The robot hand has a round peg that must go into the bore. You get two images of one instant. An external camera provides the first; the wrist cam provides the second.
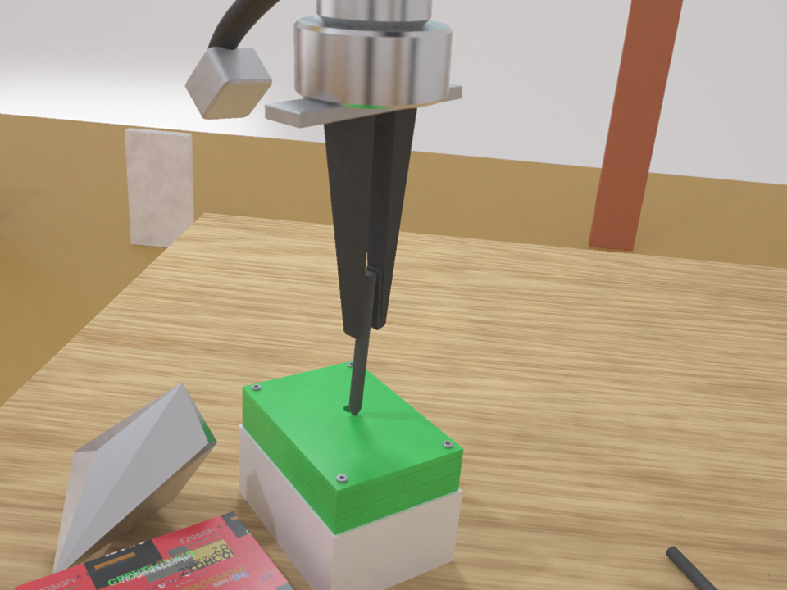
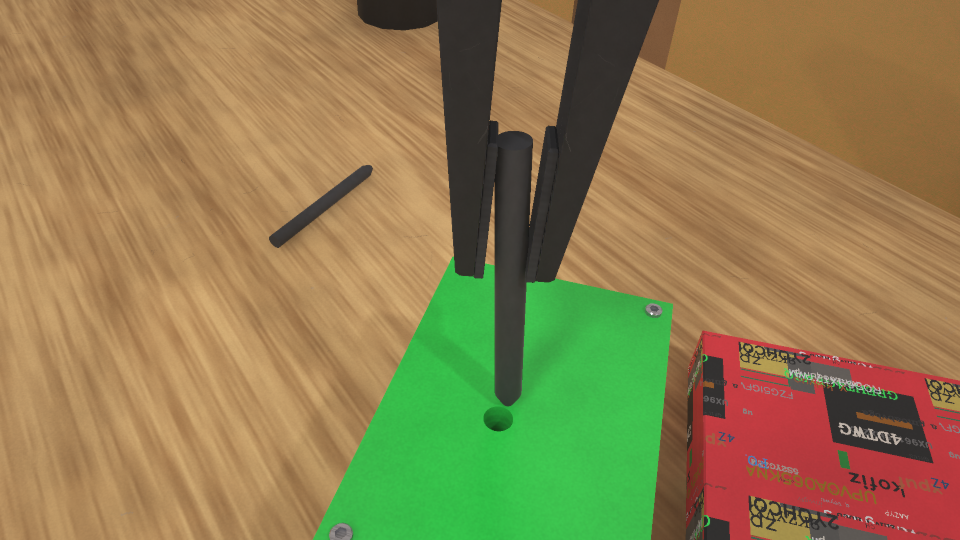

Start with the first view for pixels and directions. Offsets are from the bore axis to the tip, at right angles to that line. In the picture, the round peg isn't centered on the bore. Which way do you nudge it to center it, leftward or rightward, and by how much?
Leftward, 2.2 mm
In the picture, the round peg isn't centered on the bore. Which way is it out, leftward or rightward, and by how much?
Rightward, 2.2 mm
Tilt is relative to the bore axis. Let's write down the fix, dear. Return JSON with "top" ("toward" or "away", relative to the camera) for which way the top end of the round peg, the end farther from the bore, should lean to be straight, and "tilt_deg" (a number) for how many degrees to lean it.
{"top": "toward", "tilt_deg": 2}
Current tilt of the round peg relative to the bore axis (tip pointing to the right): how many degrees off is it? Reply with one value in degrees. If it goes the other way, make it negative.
-2
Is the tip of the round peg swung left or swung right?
It's swung left.
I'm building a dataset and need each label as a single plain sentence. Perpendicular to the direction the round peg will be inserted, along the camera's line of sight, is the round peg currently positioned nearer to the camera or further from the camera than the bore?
It is positioned nearer to the camera.
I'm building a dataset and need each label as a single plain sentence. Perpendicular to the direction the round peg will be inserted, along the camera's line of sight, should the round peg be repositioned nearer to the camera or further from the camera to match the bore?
It should be repositioned further from the camera.
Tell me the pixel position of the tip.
(354, 414)
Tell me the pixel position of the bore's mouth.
(350, 408)
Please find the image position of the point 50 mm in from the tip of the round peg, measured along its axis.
(364, 323)
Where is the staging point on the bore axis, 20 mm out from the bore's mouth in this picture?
(352, 374)
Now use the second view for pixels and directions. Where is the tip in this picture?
(507, 401)
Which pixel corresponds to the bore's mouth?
(498, 418)
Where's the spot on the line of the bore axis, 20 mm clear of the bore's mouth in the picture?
(503, 366)
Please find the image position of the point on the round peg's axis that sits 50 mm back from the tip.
(511, 250)
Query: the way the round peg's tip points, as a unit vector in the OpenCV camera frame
[0.01, 0.74, 0.67]
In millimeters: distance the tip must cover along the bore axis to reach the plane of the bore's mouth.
0.2 mm
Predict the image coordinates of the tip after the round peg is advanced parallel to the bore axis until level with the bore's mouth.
(507, 401)
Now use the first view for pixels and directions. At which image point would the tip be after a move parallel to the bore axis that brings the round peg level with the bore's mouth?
(354, 414)
